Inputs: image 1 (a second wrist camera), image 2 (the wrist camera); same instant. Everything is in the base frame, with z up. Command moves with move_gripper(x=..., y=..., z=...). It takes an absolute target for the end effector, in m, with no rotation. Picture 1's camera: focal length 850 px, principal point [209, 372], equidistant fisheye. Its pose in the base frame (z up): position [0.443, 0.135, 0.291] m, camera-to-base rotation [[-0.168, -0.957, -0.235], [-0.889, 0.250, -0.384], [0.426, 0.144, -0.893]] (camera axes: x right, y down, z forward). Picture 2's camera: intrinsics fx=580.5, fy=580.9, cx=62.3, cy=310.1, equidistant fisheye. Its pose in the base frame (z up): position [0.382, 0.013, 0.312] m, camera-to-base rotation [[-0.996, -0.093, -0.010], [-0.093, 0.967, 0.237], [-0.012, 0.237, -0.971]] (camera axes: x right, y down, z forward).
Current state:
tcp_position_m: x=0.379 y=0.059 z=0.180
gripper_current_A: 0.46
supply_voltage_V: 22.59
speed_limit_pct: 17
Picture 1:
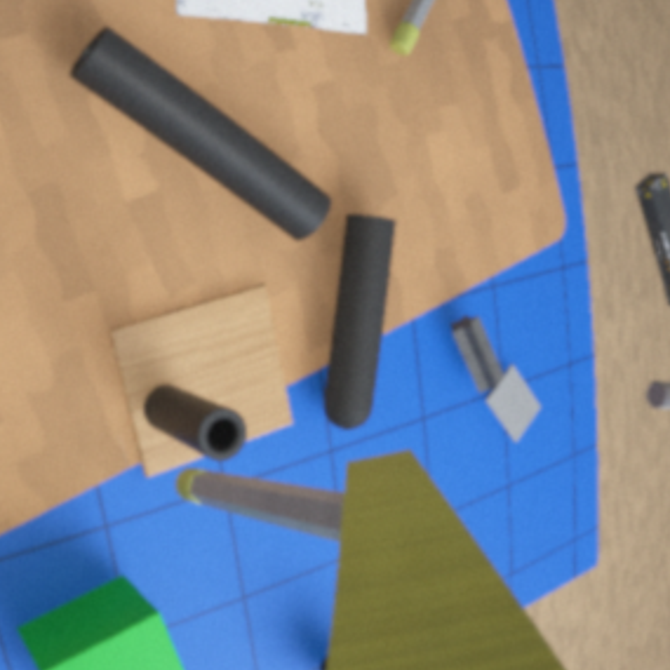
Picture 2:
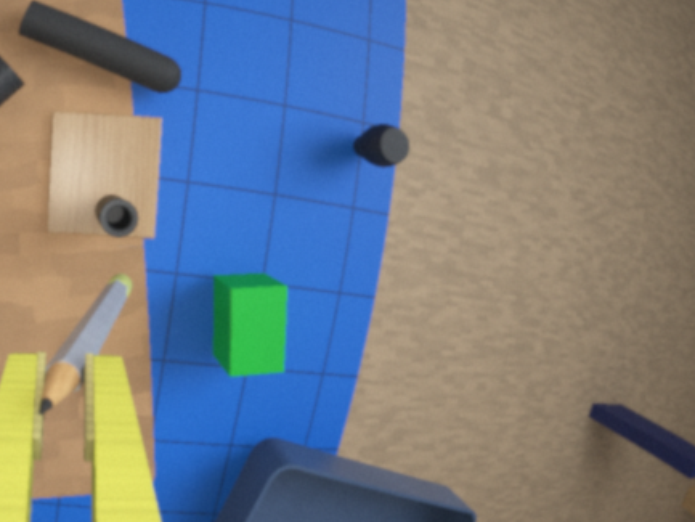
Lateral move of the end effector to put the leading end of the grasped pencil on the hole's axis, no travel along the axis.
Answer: move_gripper(x=0.380, y=0.034, z=0.180)
